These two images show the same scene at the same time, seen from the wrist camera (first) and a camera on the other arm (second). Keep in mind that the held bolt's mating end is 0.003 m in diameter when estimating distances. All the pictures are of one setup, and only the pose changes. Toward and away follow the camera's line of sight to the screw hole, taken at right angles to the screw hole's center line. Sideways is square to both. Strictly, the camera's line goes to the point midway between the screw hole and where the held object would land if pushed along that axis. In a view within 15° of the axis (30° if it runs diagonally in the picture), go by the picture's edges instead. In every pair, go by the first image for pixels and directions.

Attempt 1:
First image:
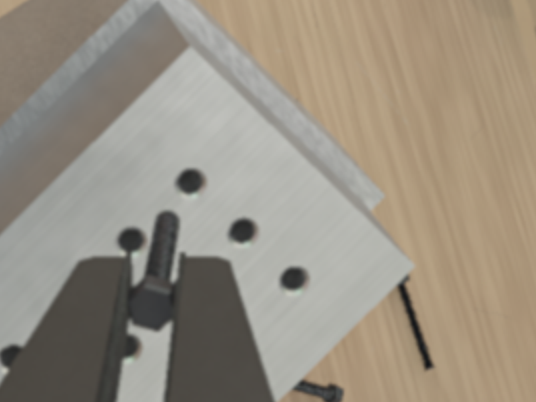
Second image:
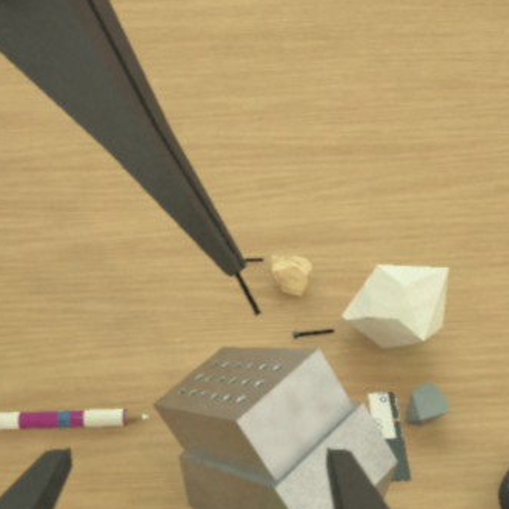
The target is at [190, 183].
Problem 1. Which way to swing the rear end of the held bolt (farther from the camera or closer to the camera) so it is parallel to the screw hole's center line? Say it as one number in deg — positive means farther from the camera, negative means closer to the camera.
5

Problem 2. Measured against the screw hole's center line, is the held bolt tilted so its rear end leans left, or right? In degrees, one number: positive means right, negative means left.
-11
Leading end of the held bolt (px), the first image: [167, 221]
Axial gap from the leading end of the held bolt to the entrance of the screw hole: 21 mm

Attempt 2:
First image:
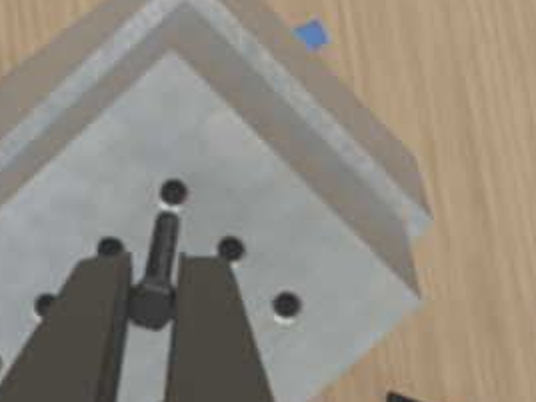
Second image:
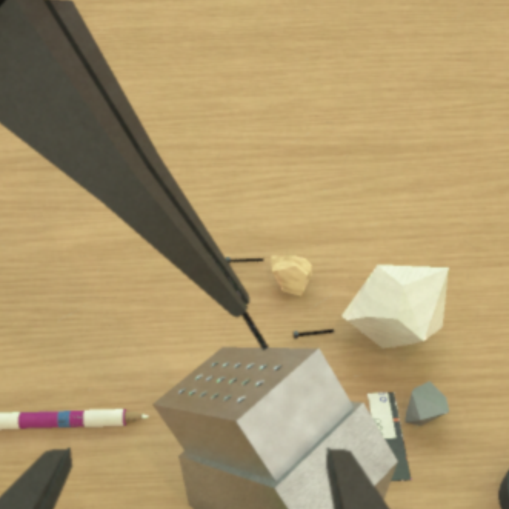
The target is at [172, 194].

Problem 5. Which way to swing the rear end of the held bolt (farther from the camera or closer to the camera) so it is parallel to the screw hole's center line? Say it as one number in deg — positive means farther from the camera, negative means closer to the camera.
0

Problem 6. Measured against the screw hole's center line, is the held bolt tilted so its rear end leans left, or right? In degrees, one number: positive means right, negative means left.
0
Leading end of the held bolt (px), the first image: [167, 221]
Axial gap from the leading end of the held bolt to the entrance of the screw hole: 9 mm

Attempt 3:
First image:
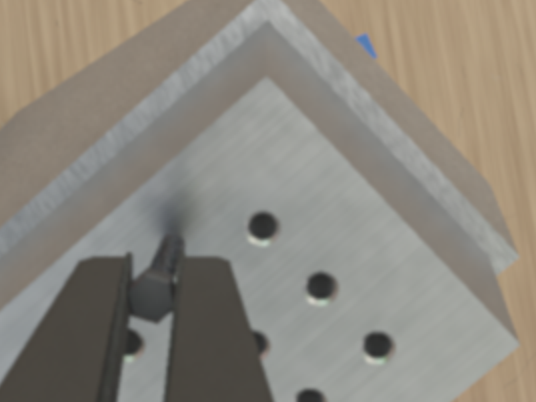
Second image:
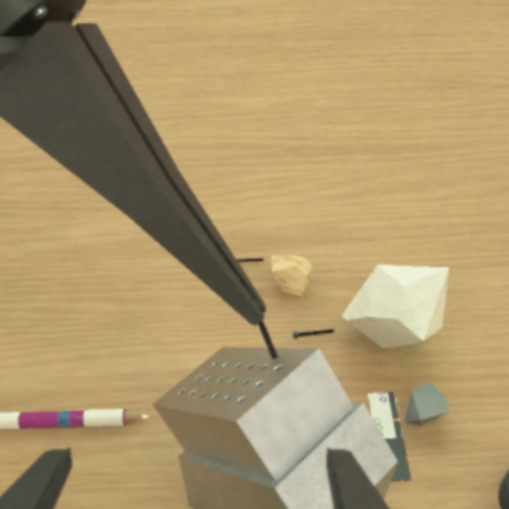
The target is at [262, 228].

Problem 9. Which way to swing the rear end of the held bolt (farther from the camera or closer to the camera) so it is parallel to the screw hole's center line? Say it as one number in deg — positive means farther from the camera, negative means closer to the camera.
8

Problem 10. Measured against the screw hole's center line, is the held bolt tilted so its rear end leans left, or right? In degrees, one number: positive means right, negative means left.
-2
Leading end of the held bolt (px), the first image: [173, 244]
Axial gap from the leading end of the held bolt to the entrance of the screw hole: 1 mm

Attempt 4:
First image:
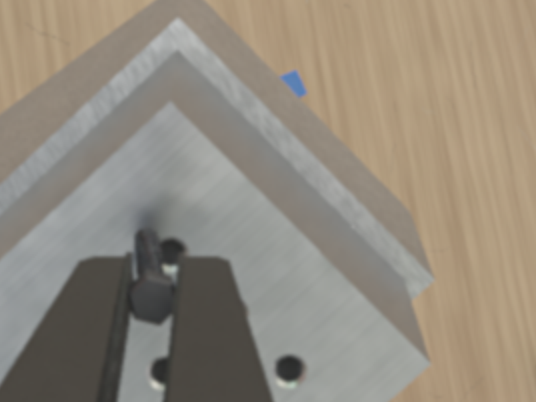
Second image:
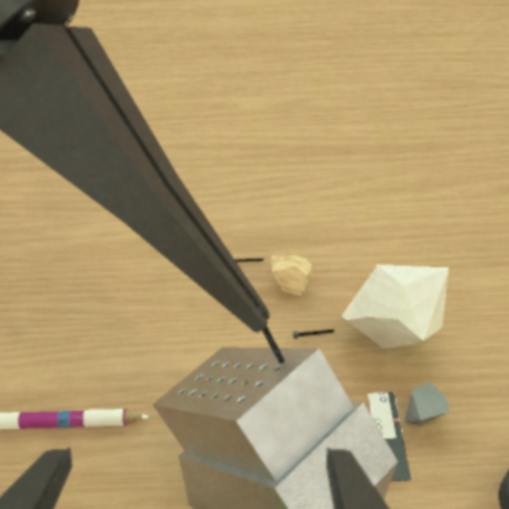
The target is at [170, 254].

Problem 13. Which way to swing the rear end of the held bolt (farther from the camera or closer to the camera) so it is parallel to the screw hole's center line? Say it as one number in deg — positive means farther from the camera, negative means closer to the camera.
5

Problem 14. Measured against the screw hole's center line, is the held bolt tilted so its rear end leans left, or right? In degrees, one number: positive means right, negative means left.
4
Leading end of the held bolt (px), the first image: [146, 239]
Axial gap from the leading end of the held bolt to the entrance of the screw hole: 0 mm

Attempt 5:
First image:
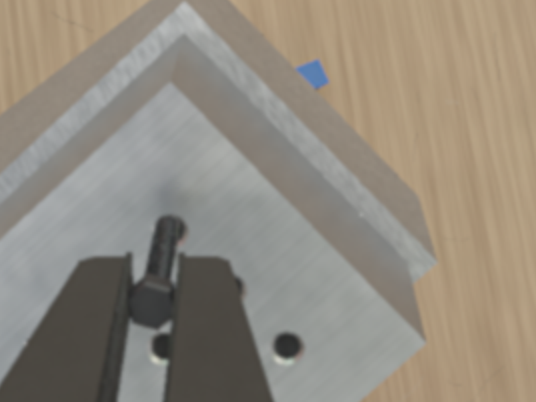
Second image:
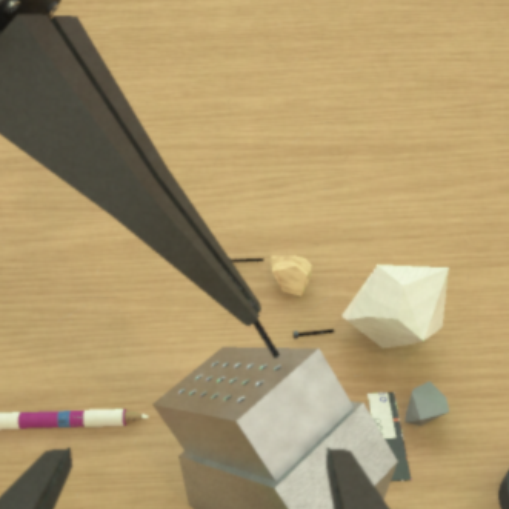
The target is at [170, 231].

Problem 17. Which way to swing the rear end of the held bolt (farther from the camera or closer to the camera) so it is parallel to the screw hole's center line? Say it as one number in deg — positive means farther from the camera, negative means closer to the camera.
0

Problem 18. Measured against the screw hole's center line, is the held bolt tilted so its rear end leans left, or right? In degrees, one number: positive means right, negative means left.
0
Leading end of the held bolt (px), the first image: [167, 226]
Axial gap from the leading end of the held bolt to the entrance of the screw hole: 4 mm

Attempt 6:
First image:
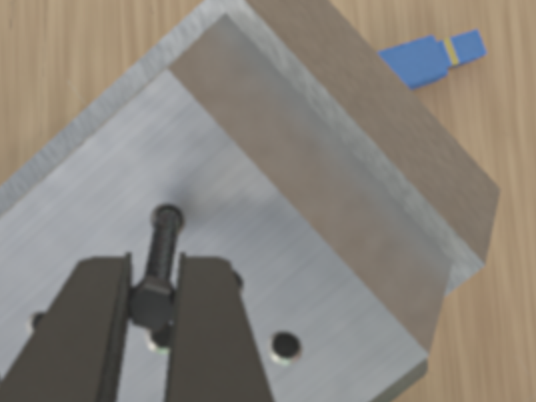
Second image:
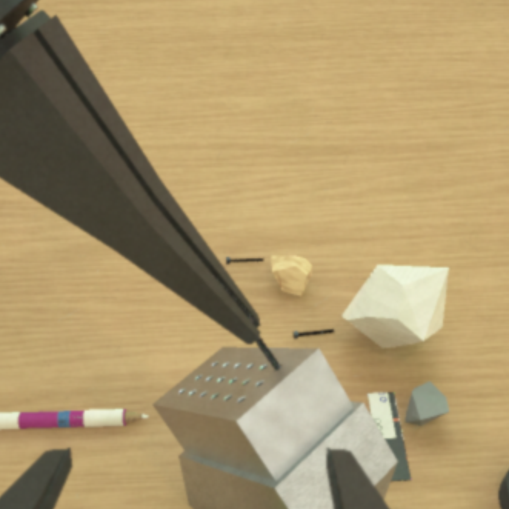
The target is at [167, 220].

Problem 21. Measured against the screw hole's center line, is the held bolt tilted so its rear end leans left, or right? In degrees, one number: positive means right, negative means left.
12
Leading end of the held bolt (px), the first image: [167, 221]
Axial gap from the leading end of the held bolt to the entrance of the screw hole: 0 mm
